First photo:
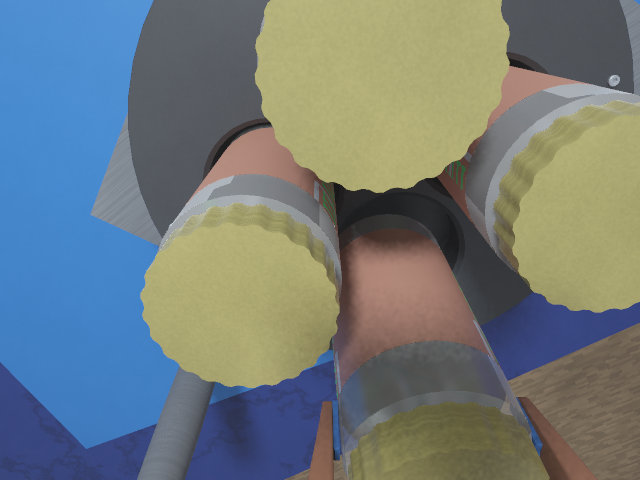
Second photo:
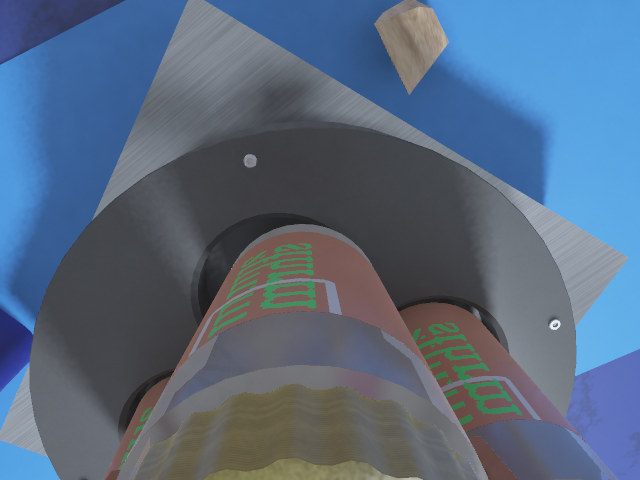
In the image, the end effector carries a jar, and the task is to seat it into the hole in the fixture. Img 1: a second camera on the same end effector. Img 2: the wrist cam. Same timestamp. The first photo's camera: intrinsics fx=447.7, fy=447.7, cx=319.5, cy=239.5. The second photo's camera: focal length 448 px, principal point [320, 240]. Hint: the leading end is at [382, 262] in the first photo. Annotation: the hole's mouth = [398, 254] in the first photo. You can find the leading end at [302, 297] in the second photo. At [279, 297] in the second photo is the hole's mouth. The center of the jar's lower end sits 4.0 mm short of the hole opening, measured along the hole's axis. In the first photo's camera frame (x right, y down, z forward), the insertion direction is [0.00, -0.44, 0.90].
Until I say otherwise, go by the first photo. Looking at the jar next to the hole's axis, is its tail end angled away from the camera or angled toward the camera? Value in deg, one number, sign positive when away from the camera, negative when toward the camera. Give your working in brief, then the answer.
Leading end at [382, 262]
50 mm back along its center line: [405, 343]
If it were straight, that would be at [401, 333]
The difference has a component of 11.2 px away from the camera
At about 2.36 px/mm, that's 11.2 / 2.36 = 4.7 mm
Its tail end leans asin(4.7 / 50) = 5° that way, so its leading end points toward the camera
=> 5
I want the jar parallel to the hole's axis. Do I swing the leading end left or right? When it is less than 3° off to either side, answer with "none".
none
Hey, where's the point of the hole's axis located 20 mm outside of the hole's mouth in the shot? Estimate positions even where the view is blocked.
[406, 277]
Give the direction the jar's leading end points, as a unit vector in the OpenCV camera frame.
[-0.04, -0.51, 0.86]
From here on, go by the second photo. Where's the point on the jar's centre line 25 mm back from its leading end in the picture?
[303, 329]
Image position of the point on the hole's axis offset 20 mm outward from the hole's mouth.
[279, 326]
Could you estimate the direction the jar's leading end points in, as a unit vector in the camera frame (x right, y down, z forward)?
[-0.04, -0.22, 0.98]
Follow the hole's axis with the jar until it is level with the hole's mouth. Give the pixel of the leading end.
[302, 292]
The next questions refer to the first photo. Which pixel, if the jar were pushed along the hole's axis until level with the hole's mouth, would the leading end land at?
[381, 257]
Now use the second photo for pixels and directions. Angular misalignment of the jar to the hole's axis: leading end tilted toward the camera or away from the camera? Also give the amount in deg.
away, 5°
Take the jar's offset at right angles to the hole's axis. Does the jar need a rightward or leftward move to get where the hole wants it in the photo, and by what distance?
Leftward, 7.6 mm
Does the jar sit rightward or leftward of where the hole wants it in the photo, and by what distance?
Rightward, 7.6 mm
